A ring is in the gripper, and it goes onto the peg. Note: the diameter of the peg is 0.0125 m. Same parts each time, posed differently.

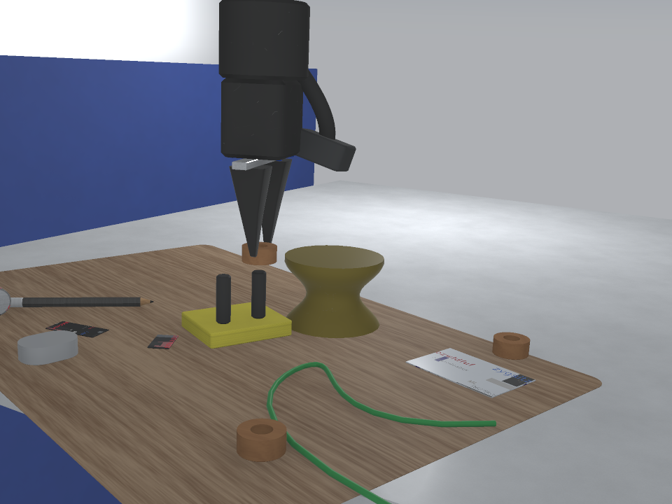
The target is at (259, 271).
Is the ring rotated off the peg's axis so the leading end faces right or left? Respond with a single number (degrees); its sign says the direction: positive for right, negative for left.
0
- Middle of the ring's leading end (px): (259, 261)
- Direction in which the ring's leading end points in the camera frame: [-0.04, 0.97, 0.23]

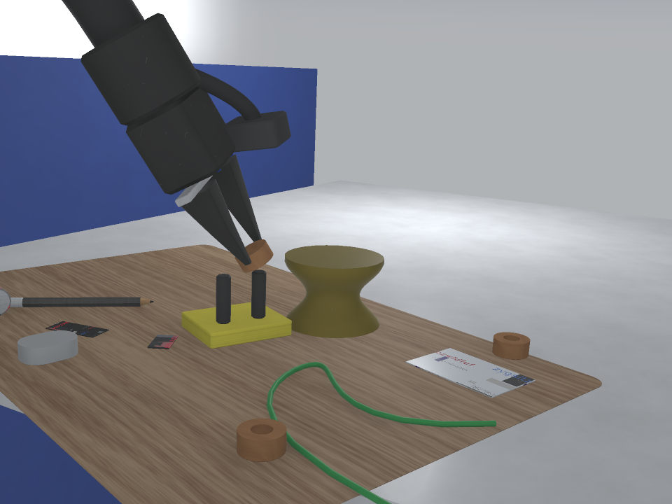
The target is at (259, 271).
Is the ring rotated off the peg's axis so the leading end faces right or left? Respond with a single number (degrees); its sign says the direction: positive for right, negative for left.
31
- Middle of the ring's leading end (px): (258, 262)
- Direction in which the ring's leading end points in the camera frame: [0.46, 0.82, 0.34]

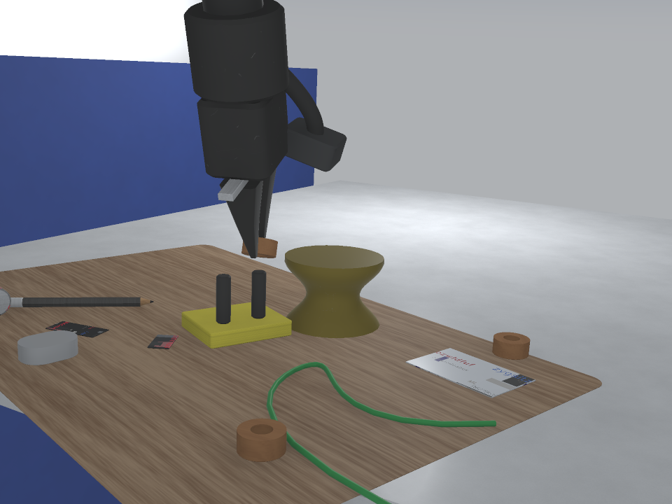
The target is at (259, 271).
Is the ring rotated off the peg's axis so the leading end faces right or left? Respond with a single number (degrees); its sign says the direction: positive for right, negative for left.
-6
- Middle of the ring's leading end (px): (258, 255)
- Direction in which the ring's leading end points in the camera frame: [-0.11, 0.99, -0.13]

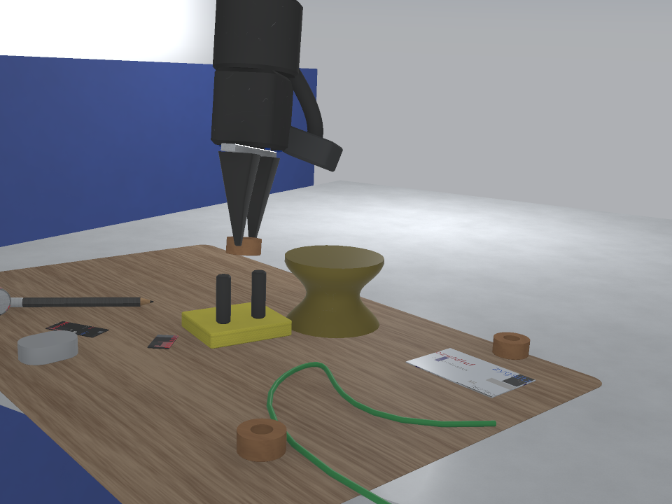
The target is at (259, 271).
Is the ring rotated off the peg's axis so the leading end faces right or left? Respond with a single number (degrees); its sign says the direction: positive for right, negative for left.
-3
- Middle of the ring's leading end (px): (243, 253)
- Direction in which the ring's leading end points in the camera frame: [-0.07, 0.99, 0.08]

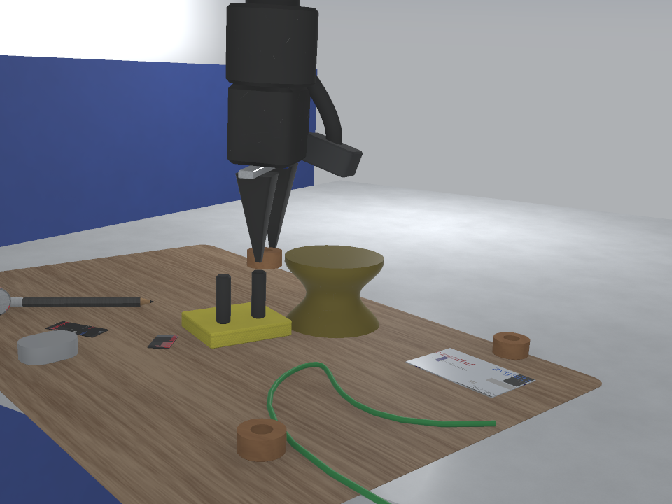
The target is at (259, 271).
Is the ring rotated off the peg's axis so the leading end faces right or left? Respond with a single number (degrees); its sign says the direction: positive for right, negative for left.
1
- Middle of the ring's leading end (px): (264, 265)
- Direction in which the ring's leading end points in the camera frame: [-0.02, 0.98, 0.17]

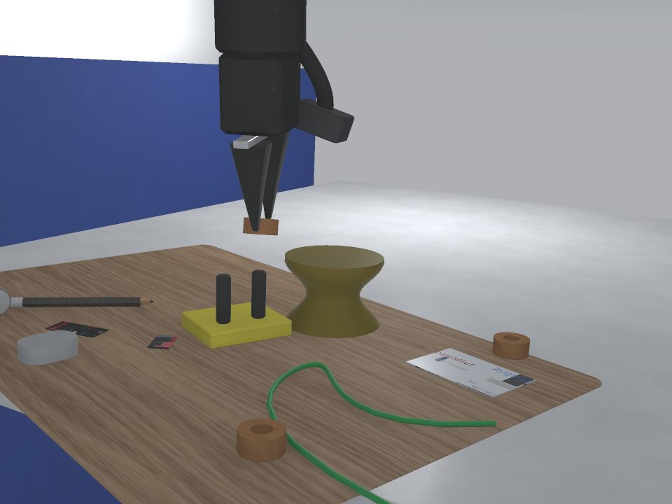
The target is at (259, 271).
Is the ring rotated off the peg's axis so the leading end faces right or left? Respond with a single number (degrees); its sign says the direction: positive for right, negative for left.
-3
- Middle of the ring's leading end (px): (260, 234)
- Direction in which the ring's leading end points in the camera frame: [-0.07, 1.00, 0.04]

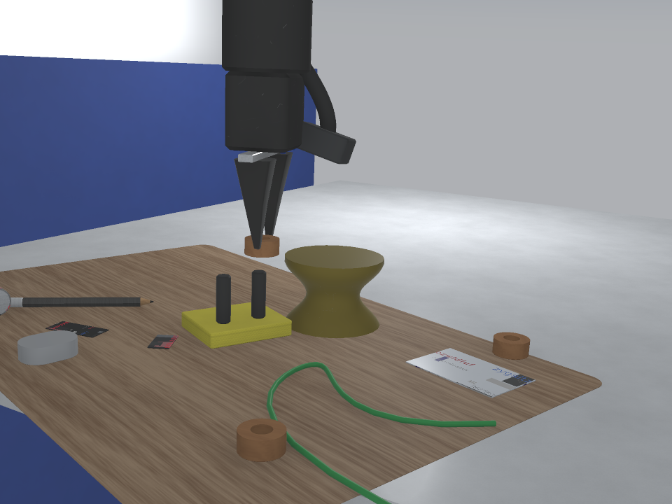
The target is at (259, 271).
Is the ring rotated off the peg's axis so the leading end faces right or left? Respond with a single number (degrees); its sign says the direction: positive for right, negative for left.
0
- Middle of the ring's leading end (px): (261, 253)
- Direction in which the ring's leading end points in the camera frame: [-0.04, 0.97, 0.23]
